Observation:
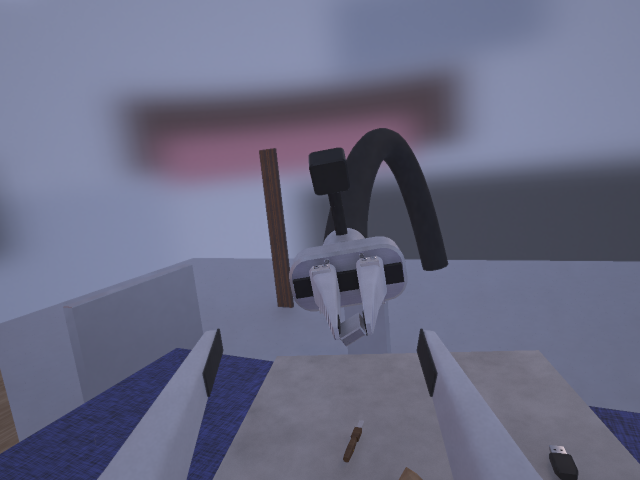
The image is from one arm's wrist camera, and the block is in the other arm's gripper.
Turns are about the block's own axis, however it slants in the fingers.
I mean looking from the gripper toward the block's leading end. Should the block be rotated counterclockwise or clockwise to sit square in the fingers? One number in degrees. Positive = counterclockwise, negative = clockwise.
25

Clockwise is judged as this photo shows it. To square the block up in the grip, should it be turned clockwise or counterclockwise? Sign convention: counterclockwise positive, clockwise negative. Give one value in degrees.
-25
